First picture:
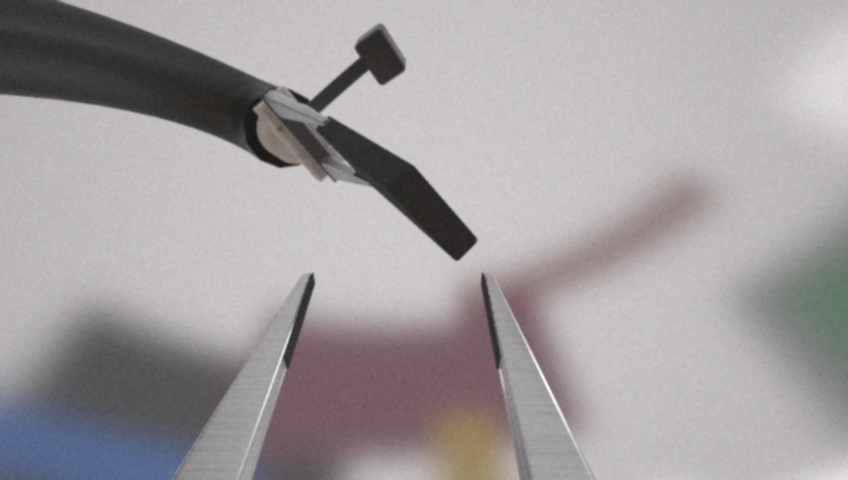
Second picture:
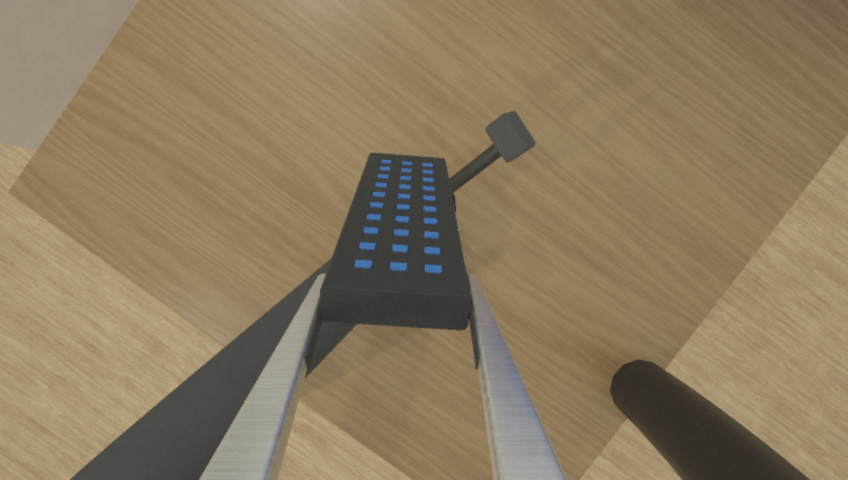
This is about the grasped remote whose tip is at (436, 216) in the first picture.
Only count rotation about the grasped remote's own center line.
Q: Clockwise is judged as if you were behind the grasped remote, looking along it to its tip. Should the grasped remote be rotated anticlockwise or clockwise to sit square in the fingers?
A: anticlockwise

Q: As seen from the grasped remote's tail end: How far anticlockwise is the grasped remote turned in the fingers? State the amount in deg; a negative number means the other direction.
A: -5

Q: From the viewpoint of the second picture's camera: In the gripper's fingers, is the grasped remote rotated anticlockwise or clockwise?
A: clockwise
